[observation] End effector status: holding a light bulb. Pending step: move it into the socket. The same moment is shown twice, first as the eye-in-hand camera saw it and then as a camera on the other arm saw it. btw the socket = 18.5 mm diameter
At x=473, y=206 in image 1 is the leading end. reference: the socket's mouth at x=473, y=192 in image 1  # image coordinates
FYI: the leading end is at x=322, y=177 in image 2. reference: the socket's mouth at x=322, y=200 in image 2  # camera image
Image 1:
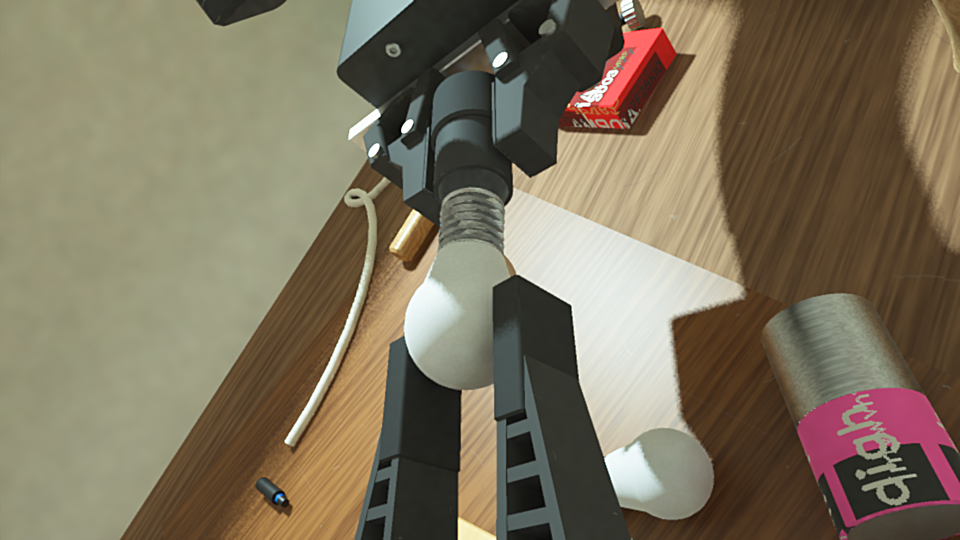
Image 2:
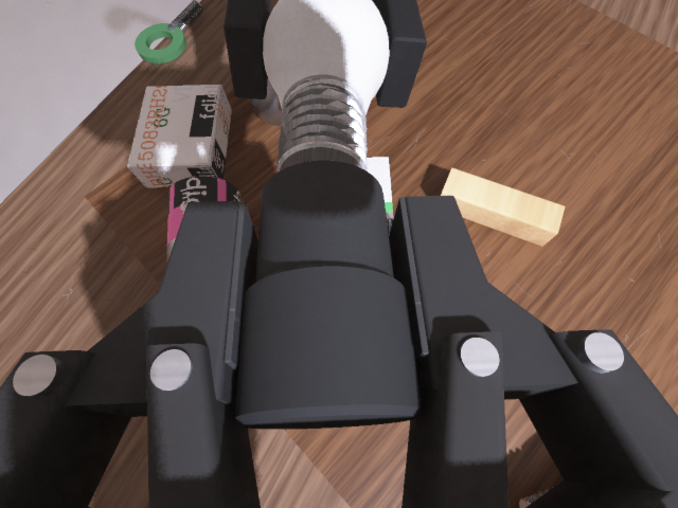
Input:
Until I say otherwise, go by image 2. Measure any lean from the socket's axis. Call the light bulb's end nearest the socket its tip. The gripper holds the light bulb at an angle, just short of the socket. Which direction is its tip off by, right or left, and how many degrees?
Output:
Left, 3 degrees
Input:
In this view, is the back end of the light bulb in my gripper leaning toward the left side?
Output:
No
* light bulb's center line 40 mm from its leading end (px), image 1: x=465, y=346
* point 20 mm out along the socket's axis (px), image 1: x=472, y=253
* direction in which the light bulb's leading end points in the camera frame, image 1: [0.04, -0.84, 0.54]
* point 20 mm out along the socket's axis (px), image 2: x=320, y=118
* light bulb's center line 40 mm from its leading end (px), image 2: x=326, y=41
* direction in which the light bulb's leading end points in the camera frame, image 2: [-0.01, 0.88, -0.47]
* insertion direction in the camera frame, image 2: [0.04, 0.88, -0.46]
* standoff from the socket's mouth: 5.0 mm
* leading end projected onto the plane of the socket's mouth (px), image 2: x=322, y=199
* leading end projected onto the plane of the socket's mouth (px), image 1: x=473, y=192
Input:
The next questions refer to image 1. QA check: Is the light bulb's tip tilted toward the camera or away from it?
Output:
The tip is tilted 2° toward the camera.
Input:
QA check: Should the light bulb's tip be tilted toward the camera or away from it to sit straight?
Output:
The tip should be tilted 2° away from the camera.
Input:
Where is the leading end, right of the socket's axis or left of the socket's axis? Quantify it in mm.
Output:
0.0 mm
